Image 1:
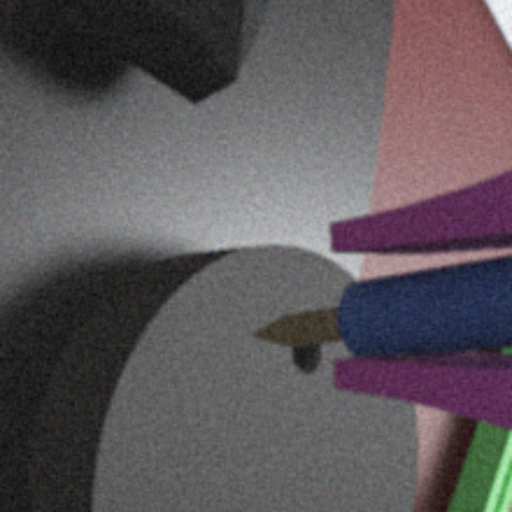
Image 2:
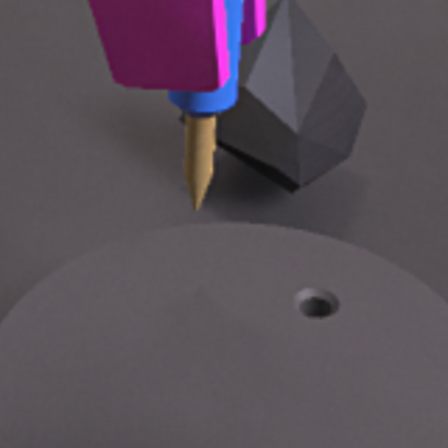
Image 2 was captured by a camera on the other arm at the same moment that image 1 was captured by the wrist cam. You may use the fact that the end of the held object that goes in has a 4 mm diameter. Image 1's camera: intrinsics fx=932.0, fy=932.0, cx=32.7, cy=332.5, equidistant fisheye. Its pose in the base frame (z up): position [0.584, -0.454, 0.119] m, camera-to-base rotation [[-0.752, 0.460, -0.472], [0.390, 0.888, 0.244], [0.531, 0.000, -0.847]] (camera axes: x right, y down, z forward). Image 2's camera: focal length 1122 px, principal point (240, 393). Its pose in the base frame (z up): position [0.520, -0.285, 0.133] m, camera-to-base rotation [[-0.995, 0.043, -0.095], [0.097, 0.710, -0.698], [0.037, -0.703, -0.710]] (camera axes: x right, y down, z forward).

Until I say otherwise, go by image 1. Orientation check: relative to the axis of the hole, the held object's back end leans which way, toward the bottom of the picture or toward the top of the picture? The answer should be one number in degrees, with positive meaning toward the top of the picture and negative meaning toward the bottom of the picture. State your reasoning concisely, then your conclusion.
Tip at (254, 335)
30 mm back along its center line: (459, 308)
If it were straight, that would be at (460, 335)
The difference has a component of 27.3 px toward the top of the picture
At about 9.86 px/mm, that's 27.3 / 9.86 = 2.8 mm
Its back end leans asin(2.8 / 30) = 5° that way, so its tip points toward the bottom of the picture
Final answer: 5

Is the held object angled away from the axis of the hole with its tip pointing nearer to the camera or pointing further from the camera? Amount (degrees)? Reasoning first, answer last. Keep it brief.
Tip at (254, 335)
30 mm back along its center line: (459, 308)
If it were straight, that would be at (460, 335)
The difference has a component of 0.2 px nearer to the camera
At about 5.01 px/mm, that's 0.2 / 5.01 = 0.0 mm
Its back end leans asin(0.0 / 30) = 0° that way
Final answer: 0 degrees

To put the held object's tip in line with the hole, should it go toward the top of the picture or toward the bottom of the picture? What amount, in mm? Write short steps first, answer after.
Tip at (254, 335), hole at (307, 352)
Gap along the axis ≈ 8.5 mm
Pushed straight in, it lands at (208, 335)
Its miss has a component of 16.2 px toward the top of the picture
Scale that way ≈ 7.27 px/mm
Offset = 16.2 / 7.27 = 2.2 mm
Final answer: 2.2 mm down

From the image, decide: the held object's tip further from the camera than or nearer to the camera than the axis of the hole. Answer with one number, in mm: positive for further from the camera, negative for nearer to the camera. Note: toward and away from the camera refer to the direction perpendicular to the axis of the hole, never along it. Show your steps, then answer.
Image 1: tip at (254, 335), hole at (307, 352)
Image 2: tip at (195, 209), hole at (316, 303)
Let g be the gap along the axis, d the offset away from image 1's camera, and s the offset downward in image 1
s ≈ -2.2 mm
In image 1 it looks -6.6 mm out along the axis: 0.75 g + 0.66 d + 0.01 s = -6.6
In image 2 it looks -18.5 mm across the axis (right is positive): 0.96 d - 0.27 s = -18.5
Solving: g = 8.7 mm, d = -19.9 mm
Final answer: -19.9

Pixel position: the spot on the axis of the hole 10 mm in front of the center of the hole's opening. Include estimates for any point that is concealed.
(361, 353)

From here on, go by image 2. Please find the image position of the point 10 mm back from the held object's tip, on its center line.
(199, 145)

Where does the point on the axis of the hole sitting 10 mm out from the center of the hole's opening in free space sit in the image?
(322, 246)

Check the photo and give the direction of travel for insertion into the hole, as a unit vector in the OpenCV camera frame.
[-0.04, 0.70, 0.71]

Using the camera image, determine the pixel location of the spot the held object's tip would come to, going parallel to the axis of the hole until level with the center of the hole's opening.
(195, 256)
